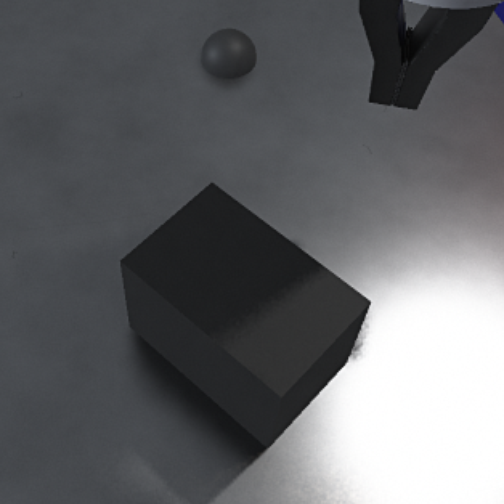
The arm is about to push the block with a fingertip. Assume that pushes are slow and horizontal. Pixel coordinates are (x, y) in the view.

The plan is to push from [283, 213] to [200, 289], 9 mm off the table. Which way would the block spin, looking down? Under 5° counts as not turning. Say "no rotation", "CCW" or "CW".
CCW
